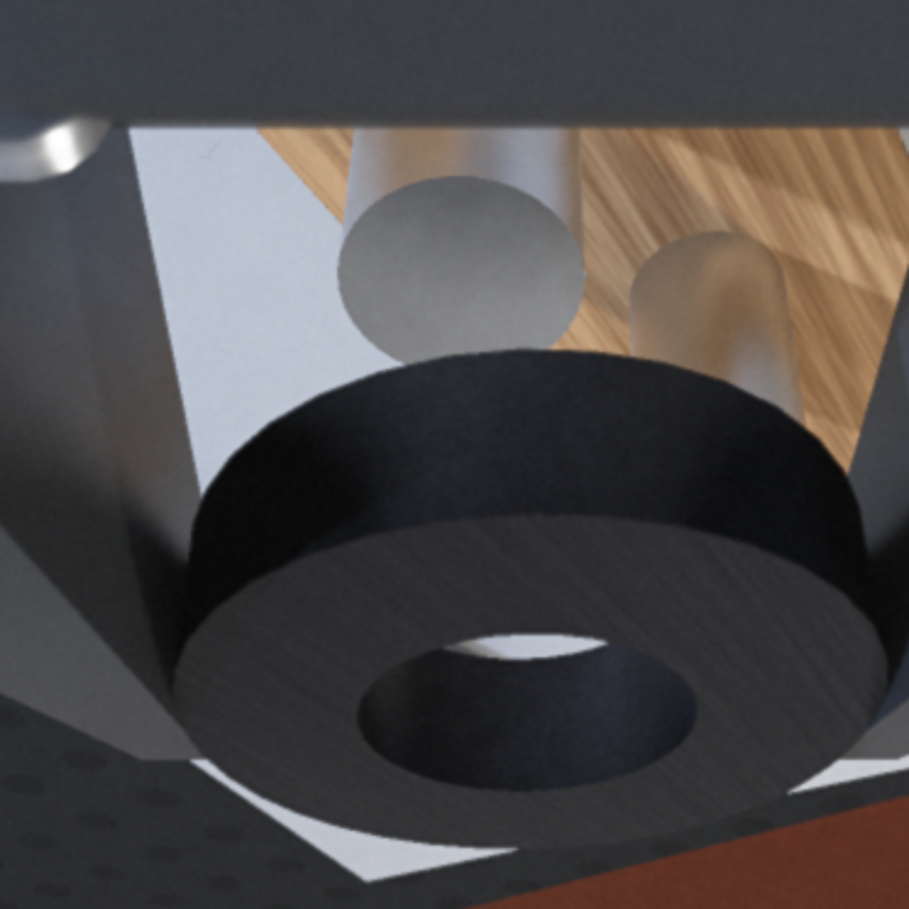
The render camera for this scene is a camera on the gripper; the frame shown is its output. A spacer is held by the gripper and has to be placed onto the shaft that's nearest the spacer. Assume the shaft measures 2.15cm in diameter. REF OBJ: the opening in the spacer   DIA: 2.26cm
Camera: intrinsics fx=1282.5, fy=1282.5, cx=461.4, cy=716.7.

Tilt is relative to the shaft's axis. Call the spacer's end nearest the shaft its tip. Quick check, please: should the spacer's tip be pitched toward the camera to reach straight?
No

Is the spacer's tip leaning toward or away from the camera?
It's leaning toward the camera.

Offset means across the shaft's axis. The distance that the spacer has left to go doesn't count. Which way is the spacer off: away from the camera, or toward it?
toward

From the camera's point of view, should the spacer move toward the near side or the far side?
Toward the far side.

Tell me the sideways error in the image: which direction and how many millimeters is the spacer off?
Right, 5 mm

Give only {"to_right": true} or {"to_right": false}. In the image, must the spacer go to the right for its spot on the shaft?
{"to_right": false}

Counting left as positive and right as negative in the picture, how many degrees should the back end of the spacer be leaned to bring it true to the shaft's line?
2°

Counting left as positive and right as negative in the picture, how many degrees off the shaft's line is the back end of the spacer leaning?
-2°
